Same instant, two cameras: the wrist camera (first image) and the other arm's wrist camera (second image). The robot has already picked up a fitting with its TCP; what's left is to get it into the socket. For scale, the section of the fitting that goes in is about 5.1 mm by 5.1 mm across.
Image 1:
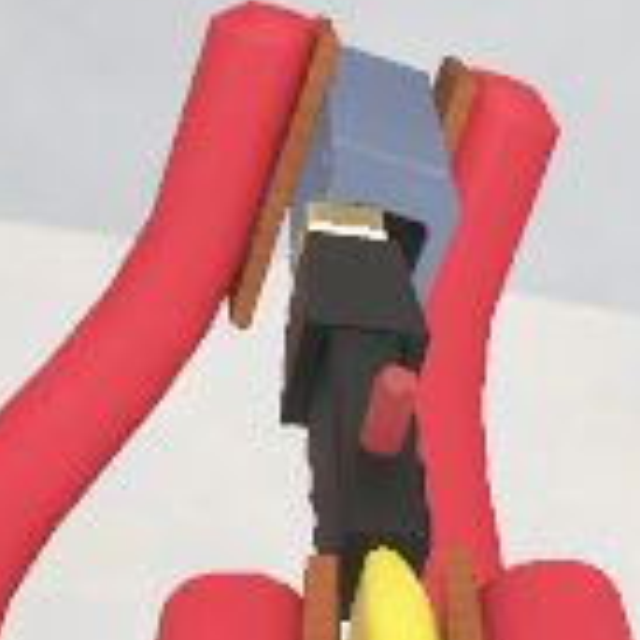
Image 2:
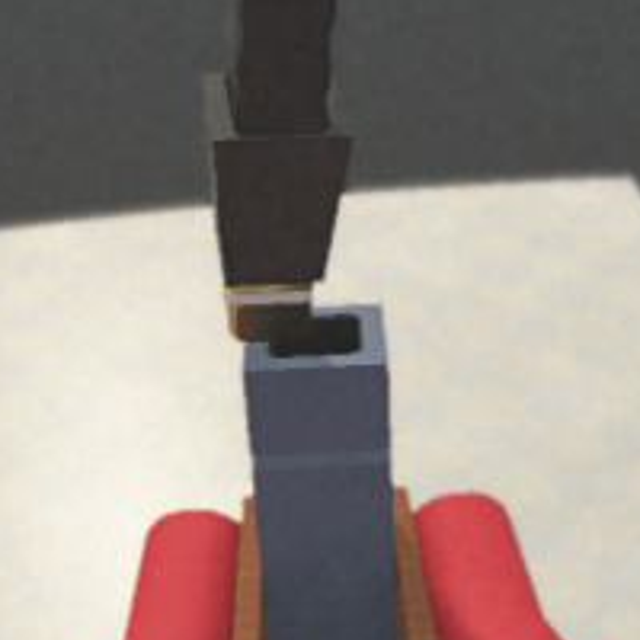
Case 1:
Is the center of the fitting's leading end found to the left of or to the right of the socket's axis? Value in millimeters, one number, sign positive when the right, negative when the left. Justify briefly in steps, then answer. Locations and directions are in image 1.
Leading end at [337, 229], socket at [375, 251]
Gap along the axis ≈ 0.8 mm
Pushed straight in, it lands at [336, 225]
Its miss has a component of 35.5 px to the left
Scale that way ≈ 14.95 px/mm
Offset = 35.5 / 14.95 = 2.4 mm
=> -2.4

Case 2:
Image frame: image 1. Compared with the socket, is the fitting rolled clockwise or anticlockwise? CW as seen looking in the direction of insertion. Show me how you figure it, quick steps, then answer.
Across its leading end, its midline runs from [305, 225] to [369, 233]
Matched to the socket, that would run from [306, 221] to [367, 237]
So it's rolled about 8° anticlockwise
=> Anticlockwise

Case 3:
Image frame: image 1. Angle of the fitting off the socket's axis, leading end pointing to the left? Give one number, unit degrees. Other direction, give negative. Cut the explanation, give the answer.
0

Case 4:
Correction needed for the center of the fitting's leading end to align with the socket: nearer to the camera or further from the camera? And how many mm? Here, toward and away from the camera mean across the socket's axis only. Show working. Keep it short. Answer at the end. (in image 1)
Image 1: leading end at [337, 229], socket at [375, 251]
Image 2: leading end at [265, 320], socket at [315, 335]
Let g be the gap along the axis, d the offset away from image 1's camera, and s the offset to the right in image 1
s ≈ -2.4 mm
In image 1 it looks -1.8 mm out along the axis: 0.4 g + 0.92 d + 0.02 s = -1.8
In image 2 it looks 1.1 mm out along the axis: 0.9 g - 0.39 d + 0.18 s = 1.1
Solving: g = 0.7 mm, d = -2.2 mm
=> 2.2 mm further

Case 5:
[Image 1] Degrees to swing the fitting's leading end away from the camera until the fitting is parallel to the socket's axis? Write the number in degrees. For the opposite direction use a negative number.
+13

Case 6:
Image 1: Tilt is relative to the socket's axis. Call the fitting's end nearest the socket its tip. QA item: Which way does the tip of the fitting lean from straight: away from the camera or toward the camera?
The tip leans 13° toward the camera.

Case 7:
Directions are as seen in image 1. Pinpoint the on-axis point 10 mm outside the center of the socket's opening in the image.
[383, 314]

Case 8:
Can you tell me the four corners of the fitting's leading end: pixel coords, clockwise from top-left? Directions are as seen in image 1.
[311, 198], [376, 207], [362, 259], [299, 251]

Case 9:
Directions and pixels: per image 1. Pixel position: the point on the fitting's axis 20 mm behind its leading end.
[359, 429]

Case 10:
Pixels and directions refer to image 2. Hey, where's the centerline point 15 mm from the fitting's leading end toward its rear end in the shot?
[274, 112]

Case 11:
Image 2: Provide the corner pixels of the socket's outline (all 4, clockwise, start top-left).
[272, 319], [357, 314], [360, 352], [270, 357]

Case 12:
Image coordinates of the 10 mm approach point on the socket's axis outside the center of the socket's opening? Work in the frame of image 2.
[306, 186]

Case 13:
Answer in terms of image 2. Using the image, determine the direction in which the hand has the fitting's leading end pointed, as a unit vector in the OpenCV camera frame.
[-0.09, 0.67, 0.73]

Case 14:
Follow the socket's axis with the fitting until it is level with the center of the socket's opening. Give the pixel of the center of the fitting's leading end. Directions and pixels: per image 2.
[266, 331]
